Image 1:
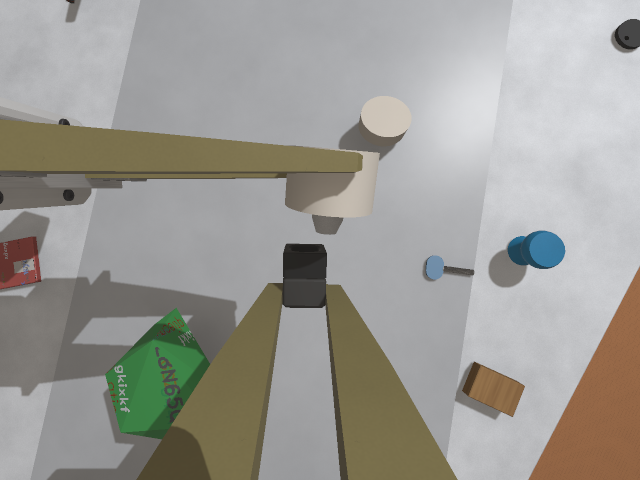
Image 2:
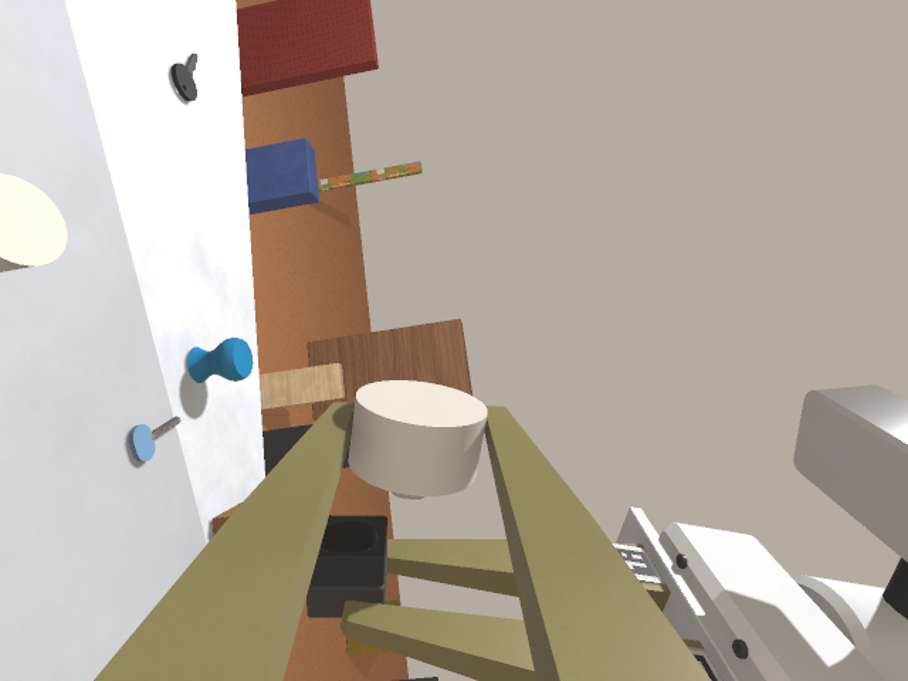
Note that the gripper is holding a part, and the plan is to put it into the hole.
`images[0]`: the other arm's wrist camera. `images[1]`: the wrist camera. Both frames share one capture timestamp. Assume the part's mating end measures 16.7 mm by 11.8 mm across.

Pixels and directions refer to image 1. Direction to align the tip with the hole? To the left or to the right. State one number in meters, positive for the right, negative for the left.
-0.0085
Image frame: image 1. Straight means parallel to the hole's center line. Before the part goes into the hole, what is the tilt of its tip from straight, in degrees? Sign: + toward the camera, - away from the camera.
-6°
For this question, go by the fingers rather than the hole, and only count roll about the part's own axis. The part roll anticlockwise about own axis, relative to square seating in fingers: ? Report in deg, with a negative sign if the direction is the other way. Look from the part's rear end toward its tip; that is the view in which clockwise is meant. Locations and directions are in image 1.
0
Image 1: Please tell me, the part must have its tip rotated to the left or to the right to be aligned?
To the right.
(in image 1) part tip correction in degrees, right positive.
4
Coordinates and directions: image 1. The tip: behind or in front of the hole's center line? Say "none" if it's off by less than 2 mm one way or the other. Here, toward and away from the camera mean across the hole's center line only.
In front
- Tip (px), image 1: (325, 231)
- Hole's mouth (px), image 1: (304, 247)
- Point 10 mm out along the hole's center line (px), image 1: (305, 225)
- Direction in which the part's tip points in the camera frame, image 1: [-0.08, 0.97, 0.24]
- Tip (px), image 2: (408, 491)
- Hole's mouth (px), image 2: (348, 534)
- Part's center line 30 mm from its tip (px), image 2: (421, 404)
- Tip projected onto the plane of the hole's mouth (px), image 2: (408, 518)
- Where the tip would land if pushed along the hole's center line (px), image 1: (325, 256)
